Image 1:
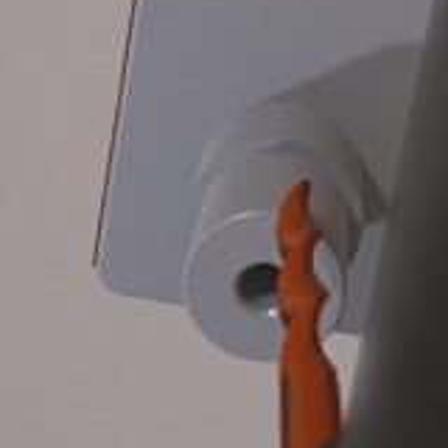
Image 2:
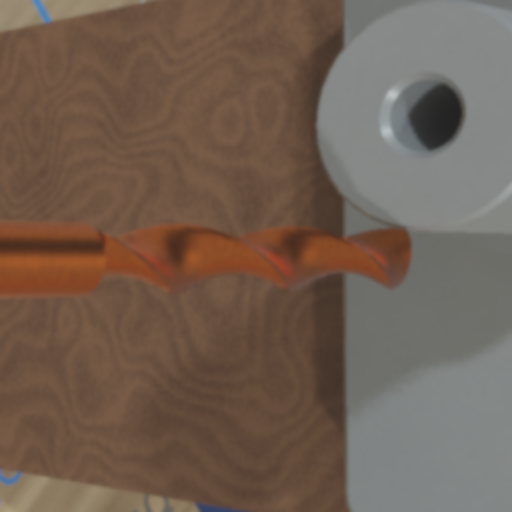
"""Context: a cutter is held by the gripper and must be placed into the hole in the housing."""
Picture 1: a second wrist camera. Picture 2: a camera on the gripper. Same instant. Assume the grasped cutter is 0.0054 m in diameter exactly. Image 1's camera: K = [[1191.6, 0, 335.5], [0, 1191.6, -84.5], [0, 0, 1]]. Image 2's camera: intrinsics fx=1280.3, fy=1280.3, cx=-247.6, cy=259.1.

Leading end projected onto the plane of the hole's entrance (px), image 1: (298, 198)
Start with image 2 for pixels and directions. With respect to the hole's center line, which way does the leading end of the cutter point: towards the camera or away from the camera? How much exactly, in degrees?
Towards, 4°
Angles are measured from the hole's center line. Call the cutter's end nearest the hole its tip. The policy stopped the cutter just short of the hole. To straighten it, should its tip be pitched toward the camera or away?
Its tip should be pitched away from the camera.
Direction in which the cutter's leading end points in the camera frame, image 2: [0.86, 0.00, 0.51]
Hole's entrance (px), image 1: (264, 289)
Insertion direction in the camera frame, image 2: [0.82, 0.00, 0.57]
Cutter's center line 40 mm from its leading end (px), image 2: (61, 259)
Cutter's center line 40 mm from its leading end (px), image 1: (310, 402)
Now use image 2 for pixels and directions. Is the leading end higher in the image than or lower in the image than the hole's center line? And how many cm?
Lower, 1.3 cm
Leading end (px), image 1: (298, 199)
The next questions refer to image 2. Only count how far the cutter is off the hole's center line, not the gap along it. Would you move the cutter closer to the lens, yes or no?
Yes
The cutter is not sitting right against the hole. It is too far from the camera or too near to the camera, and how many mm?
Too far from the camera, by 1 mm.
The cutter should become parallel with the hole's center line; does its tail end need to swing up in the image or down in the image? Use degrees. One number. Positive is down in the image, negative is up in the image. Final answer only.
-1
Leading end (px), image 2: (397, 258)
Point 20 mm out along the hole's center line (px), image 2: (287, 98)
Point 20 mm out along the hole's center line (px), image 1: (249, 384)
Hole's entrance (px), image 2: (421, 115)
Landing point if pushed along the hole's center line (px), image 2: (399, 258)
